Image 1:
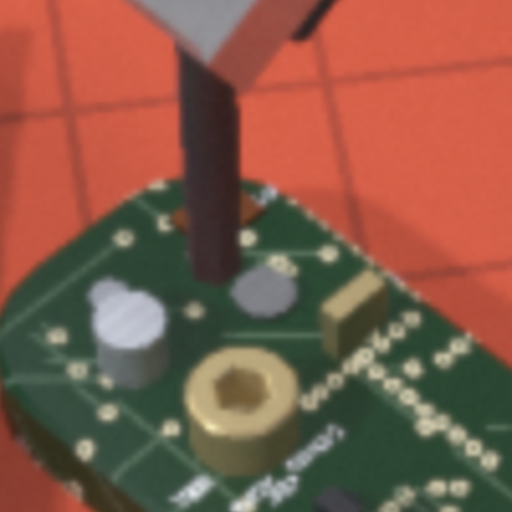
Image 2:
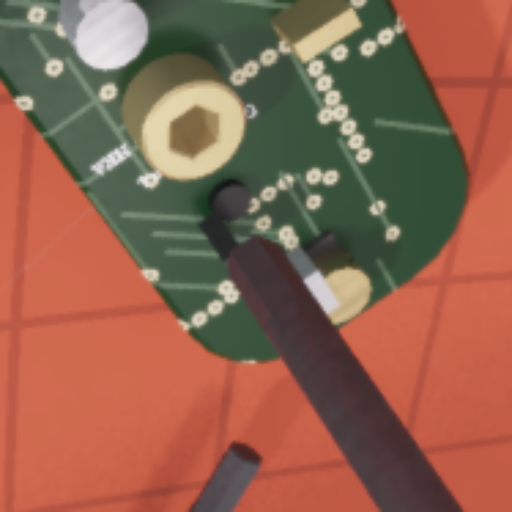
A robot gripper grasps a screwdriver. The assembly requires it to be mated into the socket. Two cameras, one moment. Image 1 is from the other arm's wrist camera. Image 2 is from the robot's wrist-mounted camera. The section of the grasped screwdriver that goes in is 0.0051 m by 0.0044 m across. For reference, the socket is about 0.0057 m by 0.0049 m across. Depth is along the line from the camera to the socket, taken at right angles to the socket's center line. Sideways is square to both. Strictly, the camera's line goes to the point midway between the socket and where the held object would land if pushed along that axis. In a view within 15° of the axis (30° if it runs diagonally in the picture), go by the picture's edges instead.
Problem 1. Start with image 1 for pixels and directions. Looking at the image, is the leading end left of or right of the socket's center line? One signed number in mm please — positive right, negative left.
-1.9
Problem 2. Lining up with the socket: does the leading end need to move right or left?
Right
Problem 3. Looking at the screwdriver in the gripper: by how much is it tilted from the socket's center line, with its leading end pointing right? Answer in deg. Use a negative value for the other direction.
-1
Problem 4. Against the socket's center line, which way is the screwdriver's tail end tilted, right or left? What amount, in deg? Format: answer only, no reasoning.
Right, 1°
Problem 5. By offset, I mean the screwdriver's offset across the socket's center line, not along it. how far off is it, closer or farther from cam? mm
closer, 1.7 mm
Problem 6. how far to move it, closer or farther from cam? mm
farther, 1.7 mm
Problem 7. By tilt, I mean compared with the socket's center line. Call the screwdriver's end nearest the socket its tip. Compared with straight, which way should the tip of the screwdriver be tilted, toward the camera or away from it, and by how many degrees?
Toward the camera, 2°
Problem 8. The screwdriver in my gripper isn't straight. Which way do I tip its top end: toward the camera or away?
Away from the camera.
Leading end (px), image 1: (215, 266)
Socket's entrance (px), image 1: (242, 389)
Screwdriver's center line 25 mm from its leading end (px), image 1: (208, 91)
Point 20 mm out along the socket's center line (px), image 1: (235, 260)
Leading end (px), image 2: (251, 257)
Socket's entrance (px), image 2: (195, 132)
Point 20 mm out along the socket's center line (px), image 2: (269, 232)
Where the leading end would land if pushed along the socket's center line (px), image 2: (174, 147)
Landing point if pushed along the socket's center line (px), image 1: (223, 404)
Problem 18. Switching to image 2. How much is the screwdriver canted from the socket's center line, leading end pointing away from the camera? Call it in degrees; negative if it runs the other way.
-2
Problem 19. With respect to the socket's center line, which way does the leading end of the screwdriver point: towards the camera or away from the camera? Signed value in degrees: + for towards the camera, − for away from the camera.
2
